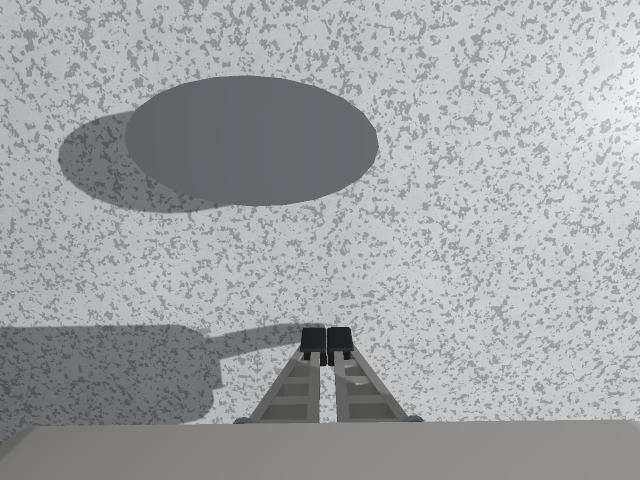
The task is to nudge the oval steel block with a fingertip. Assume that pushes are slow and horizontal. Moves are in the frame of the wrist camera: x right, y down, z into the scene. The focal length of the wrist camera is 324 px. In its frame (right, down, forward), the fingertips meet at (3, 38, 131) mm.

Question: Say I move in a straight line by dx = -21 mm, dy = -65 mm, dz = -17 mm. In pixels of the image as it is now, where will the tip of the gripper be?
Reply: (267, 164)

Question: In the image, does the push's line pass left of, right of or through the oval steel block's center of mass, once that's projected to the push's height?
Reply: Through it

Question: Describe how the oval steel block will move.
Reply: It slides along with almost no turn.
